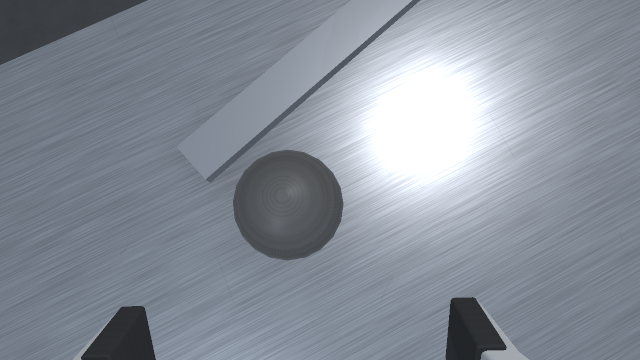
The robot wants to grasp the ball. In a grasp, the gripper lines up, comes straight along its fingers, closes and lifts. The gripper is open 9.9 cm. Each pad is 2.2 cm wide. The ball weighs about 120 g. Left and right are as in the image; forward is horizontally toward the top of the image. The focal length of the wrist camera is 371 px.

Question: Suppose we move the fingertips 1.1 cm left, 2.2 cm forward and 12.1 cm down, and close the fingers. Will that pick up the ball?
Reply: No.

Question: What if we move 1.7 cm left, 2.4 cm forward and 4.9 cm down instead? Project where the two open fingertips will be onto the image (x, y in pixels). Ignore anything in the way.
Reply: (168, 262) and (375, 256)

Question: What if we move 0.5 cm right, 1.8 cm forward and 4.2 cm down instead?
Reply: (208, 275) and (425, 269)

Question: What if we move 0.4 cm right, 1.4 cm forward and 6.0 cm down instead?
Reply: (217, 281) and (415, 276)
